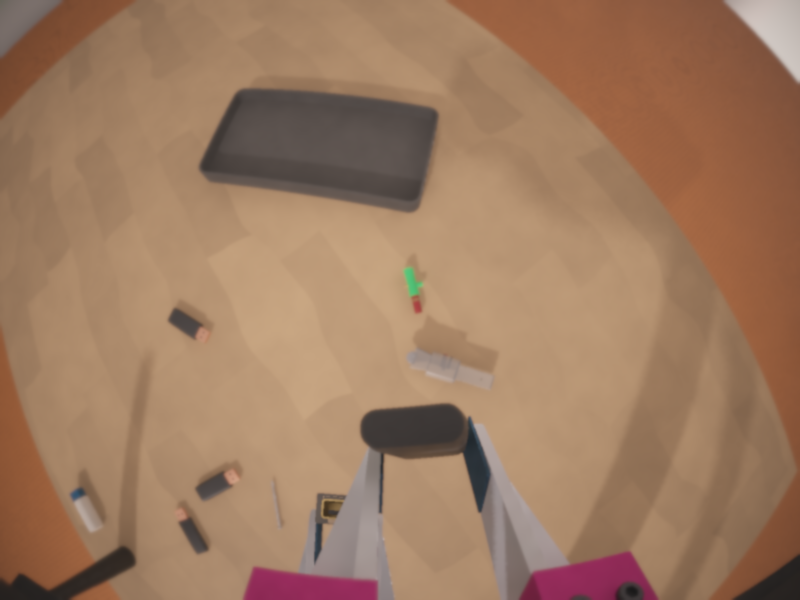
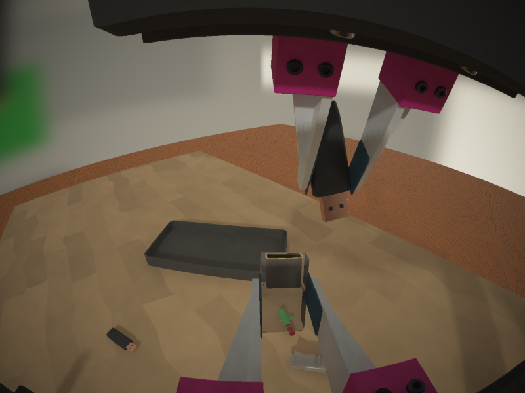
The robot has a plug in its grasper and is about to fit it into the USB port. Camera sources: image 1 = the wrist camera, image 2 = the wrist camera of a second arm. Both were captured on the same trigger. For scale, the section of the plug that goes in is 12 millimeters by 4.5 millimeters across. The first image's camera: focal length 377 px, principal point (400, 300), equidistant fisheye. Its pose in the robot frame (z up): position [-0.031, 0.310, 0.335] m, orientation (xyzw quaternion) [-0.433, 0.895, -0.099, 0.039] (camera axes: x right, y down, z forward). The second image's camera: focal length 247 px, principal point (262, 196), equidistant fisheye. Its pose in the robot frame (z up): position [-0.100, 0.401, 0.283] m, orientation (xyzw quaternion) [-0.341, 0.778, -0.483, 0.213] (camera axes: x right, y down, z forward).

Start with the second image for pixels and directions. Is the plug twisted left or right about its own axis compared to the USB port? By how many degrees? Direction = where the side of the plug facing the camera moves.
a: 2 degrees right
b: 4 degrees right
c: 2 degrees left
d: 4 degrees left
b
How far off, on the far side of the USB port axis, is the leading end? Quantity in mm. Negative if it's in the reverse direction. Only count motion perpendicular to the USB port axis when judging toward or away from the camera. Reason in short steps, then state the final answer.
Leading end at (335, 218), USB port at (284, 255)
Gap along the axis ≈ 10.9 mm
Pushed straight in, it lands at (334, 241)
Its miss has a component of 16.5 px away from the camera
Scale that way ≈ 0.67 px/mm
Offset = 16.5 / 0.67 = 24.6 mm
So: +24.6
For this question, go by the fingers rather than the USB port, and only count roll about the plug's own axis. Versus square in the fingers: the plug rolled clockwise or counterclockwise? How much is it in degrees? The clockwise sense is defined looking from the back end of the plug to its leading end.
Counterclockwise, 5 degrees
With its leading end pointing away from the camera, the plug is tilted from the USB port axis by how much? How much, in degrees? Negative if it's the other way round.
+10
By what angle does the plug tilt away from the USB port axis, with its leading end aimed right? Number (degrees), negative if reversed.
+10
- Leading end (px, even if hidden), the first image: (434, 447)
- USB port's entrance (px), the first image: (344, 510)
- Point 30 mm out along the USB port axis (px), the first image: (332, 505)
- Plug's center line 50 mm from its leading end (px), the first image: (412, 427)
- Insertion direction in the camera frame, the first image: [-0.05, 0.56, 0.83]
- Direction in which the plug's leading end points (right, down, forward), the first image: [0.16, 0.44, 0.88]
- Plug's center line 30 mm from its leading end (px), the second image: (326, 152)
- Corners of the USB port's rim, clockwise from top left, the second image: (266, 254), (299, 253), (302, 257), (267, 258)
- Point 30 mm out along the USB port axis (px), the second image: (285, 174)
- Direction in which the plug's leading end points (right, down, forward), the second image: [0.20, 0.96, 0.21]
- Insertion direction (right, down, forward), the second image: [-0.01, 1.00, 0.08]
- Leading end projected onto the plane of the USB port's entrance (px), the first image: (429, 454)
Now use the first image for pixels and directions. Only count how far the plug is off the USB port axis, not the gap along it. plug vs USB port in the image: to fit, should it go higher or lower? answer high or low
low
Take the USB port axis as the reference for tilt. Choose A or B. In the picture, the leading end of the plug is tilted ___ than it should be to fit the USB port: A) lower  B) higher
B
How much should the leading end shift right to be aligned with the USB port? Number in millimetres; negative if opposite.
-26.2
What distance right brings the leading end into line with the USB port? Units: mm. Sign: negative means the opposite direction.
-26.2
